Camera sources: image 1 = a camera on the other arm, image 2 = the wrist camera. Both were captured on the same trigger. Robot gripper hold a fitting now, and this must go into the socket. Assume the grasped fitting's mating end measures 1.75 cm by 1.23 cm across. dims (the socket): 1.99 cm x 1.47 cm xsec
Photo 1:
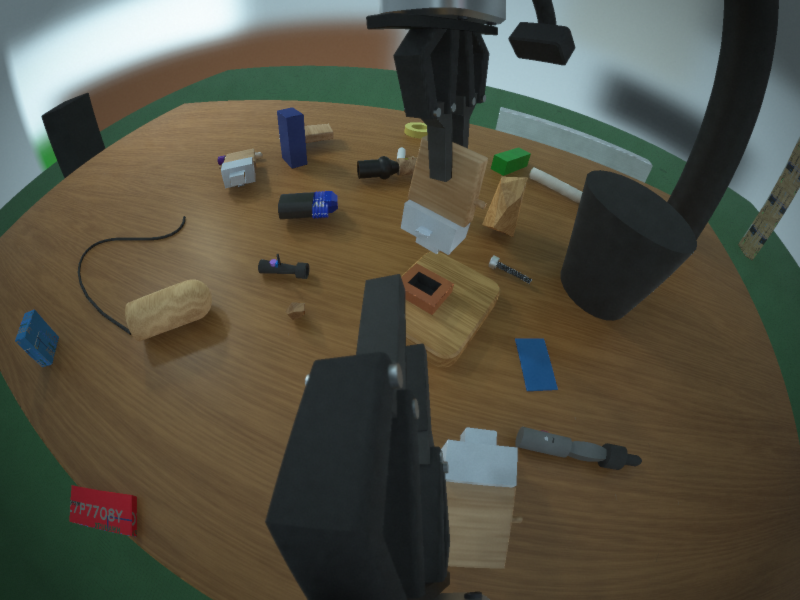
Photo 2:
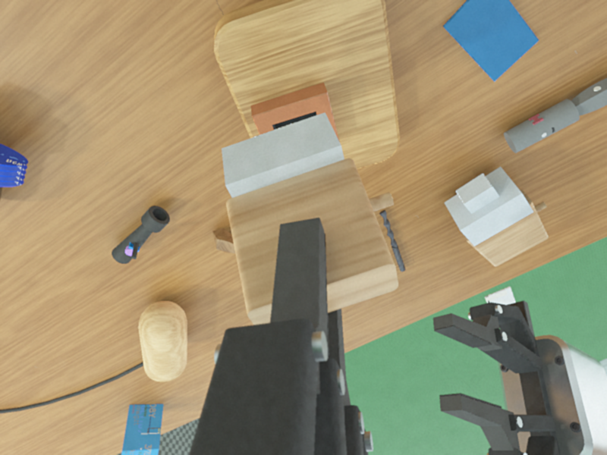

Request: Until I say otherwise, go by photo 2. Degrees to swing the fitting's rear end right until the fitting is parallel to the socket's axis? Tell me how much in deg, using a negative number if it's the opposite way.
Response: -4
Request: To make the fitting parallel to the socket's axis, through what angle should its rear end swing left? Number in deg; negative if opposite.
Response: 4
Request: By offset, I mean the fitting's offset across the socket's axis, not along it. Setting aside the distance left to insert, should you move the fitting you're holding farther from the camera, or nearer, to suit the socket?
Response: Farther
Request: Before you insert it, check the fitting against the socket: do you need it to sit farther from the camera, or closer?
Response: Farther
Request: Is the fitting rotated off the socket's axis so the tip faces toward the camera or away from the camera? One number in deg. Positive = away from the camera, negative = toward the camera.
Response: 0
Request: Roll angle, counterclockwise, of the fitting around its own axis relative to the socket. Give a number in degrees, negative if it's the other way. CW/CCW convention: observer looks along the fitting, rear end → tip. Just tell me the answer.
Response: 0
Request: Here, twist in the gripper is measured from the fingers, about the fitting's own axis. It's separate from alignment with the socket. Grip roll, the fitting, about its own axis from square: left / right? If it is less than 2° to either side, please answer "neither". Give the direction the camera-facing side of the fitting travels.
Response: neither
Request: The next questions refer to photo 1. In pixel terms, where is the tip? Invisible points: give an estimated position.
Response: (430, 244)
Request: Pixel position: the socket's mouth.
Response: (424, 283)
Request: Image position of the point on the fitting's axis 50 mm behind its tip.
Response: (446, 182)
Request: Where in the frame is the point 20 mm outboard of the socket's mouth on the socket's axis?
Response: (428, 262)
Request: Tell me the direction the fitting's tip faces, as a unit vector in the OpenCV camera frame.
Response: [-0.12, 0.62, 0.78]
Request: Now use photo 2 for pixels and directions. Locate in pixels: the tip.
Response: (279, 142)
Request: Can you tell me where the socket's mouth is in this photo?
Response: (298, 132)
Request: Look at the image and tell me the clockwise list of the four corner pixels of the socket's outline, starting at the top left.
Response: (271, 124), (316, 111), (323, 138), (281, 151)
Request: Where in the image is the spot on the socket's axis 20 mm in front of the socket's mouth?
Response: (304, 158)
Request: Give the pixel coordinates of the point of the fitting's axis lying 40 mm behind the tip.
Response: (299, 211)
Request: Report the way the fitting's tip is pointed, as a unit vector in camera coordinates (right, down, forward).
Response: [-0.21, -0.68, 0.70]
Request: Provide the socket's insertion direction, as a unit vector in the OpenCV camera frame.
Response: [-0.15, -0.70, 0.70]
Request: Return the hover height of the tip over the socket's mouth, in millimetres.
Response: 23.8 mm
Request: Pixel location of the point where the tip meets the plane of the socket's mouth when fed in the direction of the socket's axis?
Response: (273, 111)
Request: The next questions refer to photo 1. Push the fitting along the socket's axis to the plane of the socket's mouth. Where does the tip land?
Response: (426, 268)
